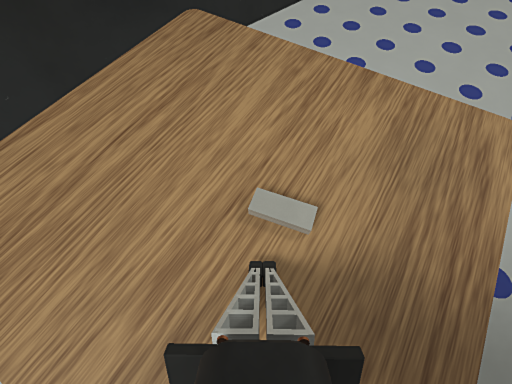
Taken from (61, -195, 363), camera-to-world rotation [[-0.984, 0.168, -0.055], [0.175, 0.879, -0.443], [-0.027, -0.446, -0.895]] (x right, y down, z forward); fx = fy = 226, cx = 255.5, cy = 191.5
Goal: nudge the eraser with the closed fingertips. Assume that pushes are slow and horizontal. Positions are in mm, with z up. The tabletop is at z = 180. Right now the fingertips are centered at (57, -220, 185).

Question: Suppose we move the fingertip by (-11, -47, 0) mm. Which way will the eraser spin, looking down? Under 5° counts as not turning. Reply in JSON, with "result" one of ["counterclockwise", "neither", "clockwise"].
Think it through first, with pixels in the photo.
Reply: The push goes from (262, 266) to (265, 207).
In the photo, it goes mostly up.
The center of mass is at (282, 210).
The push's line passes left of the center of mass.
Pushing up, left of the center of mass, turns it clockwise.
Answer: {"result": "clockwise"}
